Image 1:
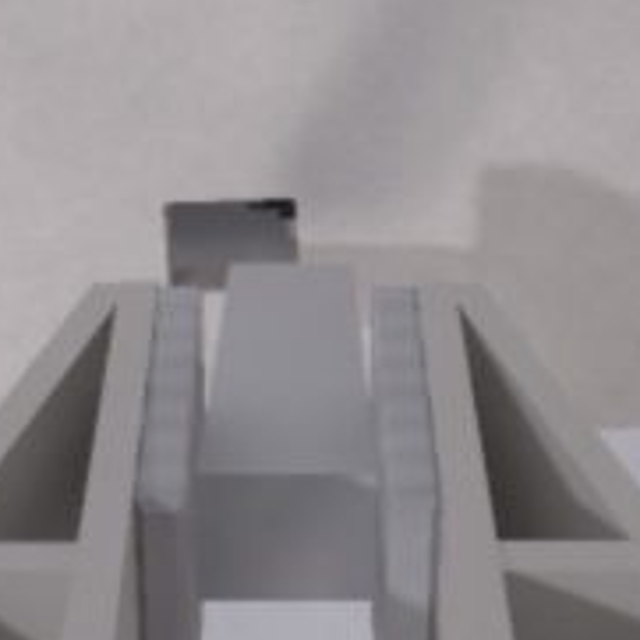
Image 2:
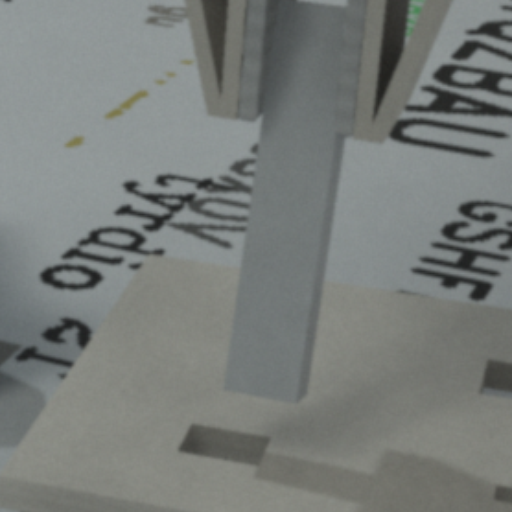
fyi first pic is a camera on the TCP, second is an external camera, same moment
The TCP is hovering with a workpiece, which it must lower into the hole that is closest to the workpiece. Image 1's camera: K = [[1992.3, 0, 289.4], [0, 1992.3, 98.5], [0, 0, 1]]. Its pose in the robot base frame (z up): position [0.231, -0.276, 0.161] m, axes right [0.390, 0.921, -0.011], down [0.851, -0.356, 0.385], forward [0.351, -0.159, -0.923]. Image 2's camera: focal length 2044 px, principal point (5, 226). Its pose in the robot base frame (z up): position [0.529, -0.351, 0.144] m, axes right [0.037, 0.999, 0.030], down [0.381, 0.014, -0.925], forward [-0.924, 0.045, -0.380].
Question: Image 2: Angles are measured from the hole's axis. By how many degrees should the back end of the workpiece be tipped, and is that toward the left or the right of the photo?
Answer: 3°, toward the left.
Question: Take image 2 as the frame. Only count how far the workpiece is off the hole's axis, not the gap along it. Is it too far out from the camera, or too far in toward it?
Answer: Too far in toward the camera, 1.8 mm.
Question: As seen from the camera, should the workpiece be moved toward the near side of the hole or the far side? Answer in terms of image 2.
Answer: far
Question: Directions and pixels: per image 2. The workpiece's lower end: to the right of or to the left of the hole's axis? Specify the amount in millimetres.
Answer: 4.6 mm right
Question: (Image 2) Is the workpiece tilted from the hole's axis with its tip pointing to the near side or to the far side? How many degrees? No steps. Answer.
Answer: 14° to the near side
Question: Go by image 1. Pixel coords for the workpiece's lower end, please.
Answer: (291, 308)
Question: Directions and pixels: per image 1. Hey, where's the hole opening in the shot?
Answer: (231, 245)
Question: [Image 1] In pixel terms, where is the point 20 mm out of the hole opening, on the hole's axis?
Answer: (221, 373)
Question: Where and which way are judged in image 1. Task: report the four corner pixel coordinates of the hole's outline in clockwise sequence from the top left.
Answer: (162, 202), (295, 197), (300, 288), (169, 293)
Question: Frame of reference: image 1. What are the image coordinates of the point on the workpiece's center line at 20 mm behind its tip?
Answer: (289, 380)
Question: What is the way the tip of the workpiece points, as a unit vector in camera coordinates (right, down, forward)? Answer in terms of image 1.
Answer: [0.01, -0.14, 0.99]
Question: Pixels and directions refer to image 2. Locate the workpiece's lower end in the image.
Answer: (265, 392)
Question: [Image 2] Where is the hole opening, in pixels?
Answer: (224, 444)
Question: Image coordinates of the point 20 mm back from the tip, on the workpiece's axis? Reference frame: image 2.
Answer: (287, 237)
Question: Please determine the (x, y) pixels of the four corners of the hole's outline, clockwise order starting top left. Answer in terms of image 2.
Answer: (191, 423), (271, 437), (258, 466), (177, 451)
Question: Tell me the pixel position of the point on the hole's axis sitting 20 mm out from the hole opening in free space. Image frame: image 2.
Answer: (235, 303)
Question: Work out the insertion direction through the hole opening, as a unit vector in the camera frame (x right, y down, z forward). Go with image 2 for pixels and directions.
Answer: [-0.03, 0.92, 0.38]
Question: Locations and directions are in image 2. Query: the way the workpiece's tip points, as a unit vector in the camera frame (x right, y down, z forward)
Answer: [-0.12, 0.98, 0.15]
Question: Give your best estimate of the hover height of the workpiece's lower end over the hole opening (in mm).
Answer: 8.9
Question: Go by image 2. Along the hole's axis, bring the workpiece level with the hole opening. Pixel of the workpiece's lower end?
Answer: (260, 454)
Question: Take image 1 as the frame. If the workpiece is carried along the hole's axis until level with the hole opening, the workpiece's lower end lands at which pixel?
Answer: (292, 254)
